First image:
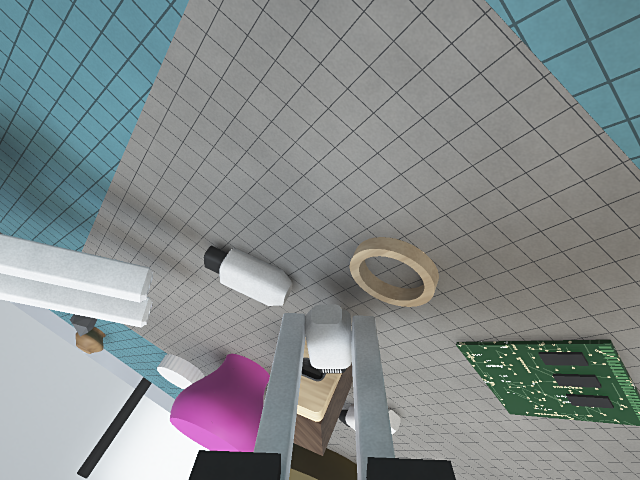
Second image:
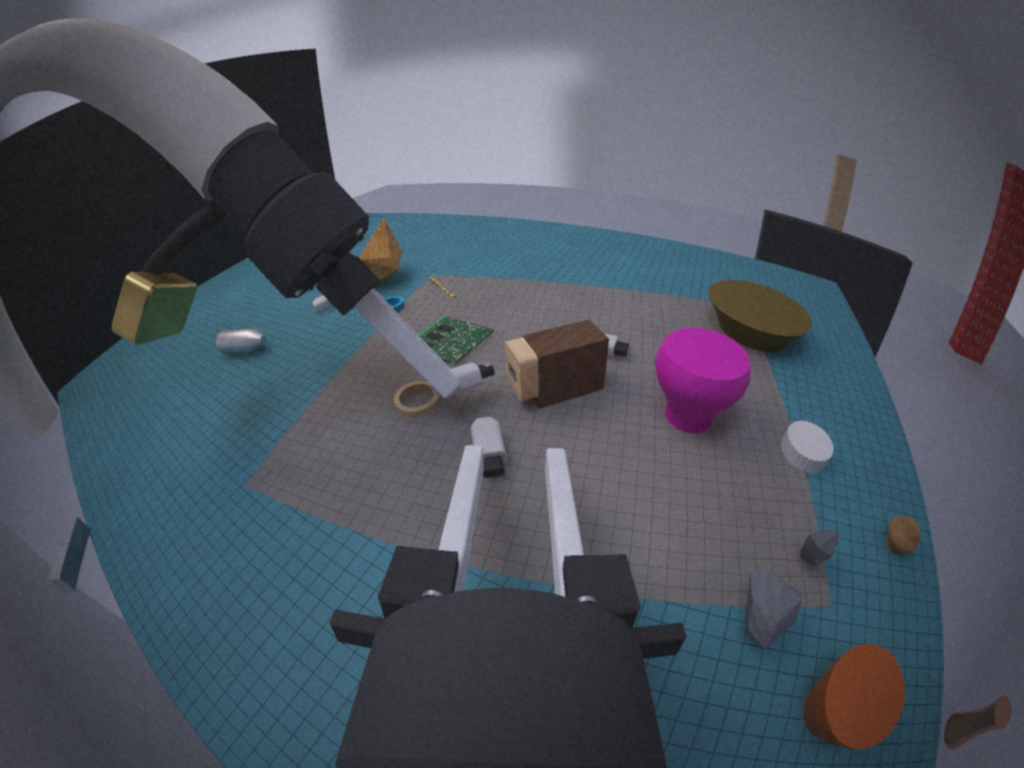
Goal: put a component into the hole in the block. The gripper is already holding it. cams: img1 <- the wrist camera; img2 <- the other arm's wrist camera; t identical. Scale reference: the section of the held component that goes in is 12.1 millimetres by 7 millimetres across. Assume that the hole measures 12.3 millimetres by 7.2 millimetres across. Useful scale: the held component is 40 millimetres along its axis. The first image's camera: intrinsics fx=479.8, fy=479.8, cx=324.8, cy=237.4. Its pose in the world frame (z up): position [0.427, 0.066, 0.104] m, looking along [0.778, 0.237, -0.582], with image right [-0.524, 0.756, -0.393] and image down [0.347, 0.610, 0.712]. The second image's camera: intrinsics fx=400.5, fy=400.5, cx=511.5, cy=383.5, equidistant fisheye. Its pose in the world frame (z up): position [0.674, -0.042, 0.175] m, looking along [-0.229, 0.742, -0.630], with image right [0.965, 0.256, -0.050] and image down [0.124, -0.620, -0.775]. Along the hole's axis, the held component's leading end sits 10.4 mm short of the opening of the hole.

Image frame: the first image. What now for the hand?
Tilt the component's rear end 3 degrees right and 3 degrees towards the camera, pivoting on its leading end. Turn it 21 degrees clockwise, as seen from its rear end. Move the component 9 mm left and 4 mm away from the camera. Then slide it straight in.
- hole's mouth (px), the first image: (311, 369)
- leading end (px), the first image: (332, 365)
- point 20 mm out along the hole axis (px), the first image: (309, 348)
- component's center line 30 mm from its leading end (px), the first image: (328, 328)
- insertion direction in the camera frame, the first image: [0.02, 0.64, 0.77]
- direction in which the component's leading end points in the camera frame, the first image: [0.06, 0.67, 0.74]
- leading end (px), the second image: (491, 368)
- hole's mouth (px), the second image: (512, 372)
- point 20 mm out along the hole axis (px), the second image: (481, 380)
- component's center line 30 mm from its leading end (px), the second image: (446, 383)
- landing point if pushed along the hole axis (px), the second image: (506, 364)
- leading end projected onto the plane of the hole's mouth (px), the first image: (332, 376)

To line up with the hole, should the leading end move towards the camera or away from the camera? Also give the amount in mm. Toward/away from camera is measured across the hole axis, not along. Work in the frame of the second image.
towards, 8 mm
